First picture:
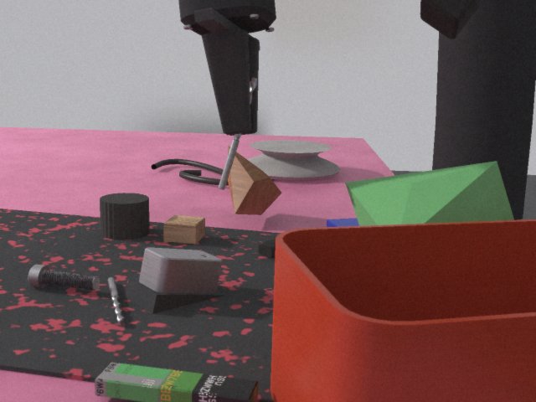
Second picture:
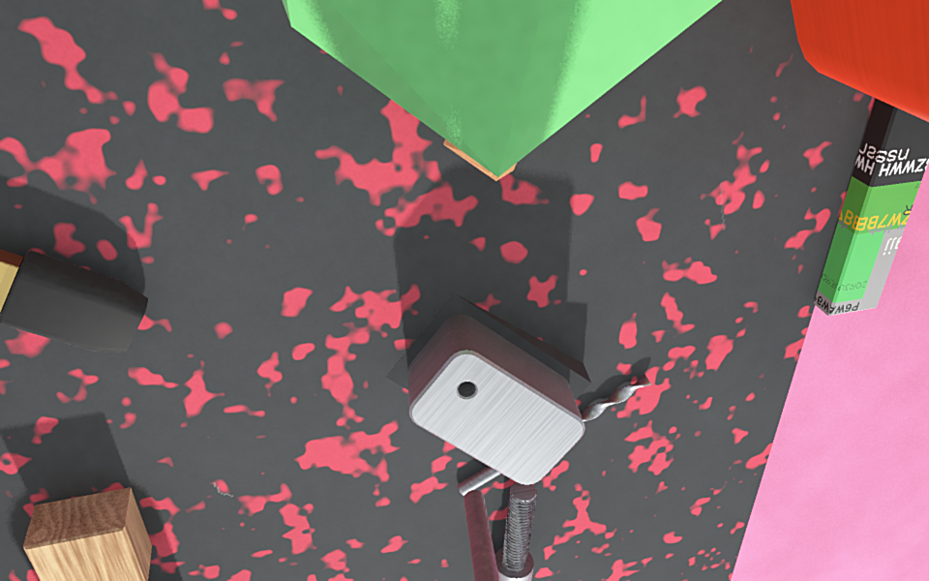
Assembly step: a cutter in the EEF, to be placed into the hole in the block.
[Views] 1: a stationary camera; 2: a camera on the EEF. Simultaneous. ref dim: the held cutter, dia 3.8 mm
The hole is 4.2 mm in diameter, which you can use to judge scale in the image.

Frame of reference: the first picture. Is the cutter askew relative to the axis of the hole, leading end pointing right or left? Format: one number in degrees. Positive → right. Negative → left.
-6
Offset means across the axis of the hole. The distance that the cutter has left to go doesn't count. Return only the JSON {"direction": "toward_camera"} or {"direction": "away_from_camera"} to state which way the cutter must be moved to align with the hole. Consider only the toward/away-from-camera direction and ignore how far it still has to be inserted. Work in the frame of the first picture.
{"direction": "toward_camera"}
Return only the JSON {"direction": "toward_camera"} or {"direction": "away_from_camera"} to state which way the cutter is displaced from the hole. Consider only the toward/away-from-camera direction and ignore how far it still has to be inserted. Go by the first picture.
{"direction": "away_from_camera"}
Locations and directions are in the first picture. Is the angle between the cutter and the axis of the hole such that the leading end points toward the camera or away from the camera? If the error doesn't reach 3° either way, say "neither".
neither
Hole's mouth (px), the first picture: (204,256)
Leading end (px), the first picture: (221,189)
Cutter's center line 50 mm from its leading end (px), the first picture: (248,100)
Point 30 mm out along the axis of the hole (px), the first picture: (215,202)
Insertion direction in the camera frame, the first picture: [-0.20, 0.98, 0.09]
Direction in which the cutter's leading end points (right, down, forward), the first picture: [-0.30, 0.95, 0.11]
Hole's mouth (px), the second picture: (467,390)
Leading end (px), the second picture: (473,497)
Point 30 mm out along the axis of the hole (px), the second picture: (479,475)
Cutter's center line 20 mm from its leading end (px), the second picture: (485,572)
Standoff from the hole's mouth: 37.8 mm
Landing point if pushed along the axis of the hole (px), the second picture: (458,385)
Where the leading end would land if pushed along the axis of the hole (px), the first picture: (208,256)
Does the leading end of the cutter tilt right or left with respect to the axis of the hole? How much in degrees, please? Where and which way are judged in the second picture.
Left, 1°
